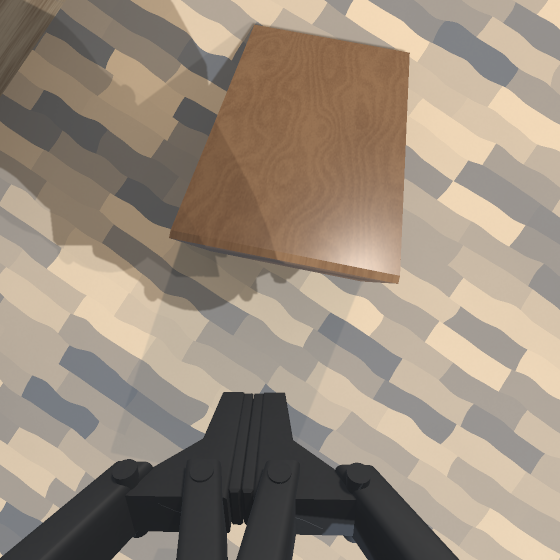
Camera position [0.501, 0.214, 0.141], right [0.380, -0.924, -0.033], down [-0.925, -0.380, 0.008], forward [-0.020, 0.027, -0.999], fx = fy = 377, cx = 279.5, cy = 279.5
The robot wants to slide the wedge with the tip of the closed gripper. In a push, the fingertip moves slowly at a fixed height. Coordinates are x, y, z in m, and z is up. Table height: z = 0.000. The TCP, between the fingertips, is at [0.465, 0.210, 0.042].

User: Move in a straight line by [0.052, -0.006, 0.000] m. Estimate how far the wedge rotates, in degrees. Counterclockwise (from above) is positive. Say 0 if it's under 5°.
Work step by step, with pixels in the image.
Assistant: The push goes from [254, 408] to [352, 232].
In the image, it goes mostly up.
The center of mass is at [302, 176]. Projected to the push's height, it's at [305, 150].
The push's line passes right of the center of mass.
Pushing up, right of the center of mass, turns it counterclockwise.
Answer: 17
